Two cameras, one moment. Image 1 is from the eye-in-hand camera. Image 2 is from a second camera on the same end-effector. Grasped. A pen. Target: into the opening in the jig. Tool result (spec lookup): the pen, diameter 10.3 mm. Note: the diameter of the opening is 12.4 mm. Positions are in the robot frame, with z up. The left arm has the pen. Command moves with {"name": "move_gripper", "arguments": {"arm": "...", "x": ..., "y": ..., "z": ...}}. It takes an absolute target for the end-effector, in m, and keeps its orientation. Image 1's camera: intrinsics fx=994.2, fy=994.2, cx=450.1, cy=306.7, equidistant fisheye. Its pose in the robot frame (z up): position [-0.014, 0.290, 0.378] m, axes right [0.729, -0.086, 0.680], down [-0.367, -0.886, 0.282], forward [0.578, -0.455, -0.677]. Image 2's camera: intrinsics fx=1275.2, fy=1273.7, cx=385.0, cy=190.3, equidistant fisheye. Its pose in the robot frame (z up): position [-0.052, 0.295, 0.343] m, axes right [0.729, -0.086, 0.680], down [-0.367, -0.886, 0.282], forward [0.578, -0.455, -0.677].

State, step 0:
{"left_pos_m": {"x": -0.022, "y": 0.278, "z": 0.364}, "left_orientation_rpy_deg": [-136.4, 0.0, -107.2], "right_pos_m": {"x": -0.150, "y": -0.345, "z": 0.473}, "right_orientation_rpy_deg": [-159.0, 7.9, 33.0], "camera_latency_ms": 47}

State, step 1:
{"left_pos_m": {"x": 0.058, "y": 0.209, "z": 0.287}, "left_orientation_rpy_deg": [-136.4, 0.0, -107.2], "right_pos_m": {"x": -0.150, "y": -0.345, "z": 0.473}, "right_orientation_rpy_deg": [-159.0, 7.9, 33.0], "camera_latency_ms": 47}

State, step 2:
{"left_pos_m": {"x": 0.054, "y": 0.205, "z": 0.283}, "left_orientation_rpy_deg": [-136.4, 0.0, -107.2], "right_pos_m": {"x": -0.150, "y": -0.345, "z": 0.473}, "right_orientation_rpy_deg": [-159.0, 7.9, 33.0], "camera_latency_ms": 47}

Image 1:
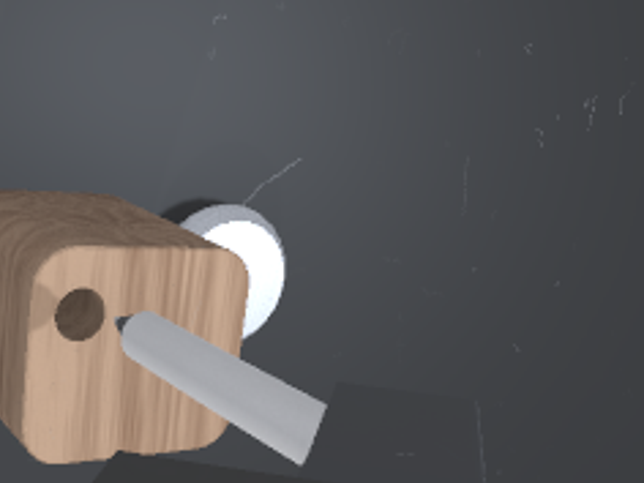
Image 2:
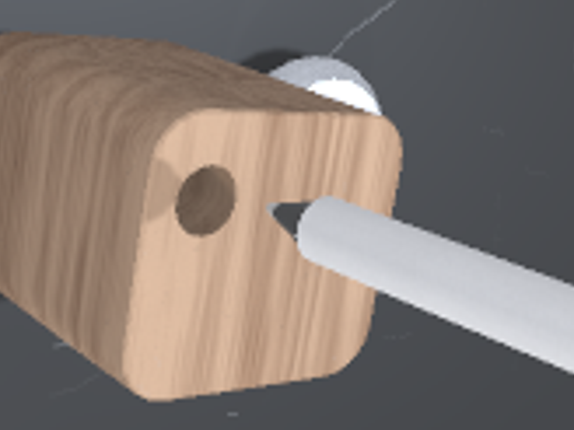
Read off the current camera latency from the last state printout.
47 ms
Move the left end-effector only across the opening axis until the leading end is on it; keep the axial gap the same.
{"name": "move_gripper", "arguments": {"arm": "left", "x": 0.050, "y": 0.204, "z": 0.283}}
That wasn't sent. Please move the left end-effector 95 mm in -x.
{"name": "move_gripper", "arguments": {"arm": "left", "x": -0.041, "y": 0.205, "z": 0.283}}
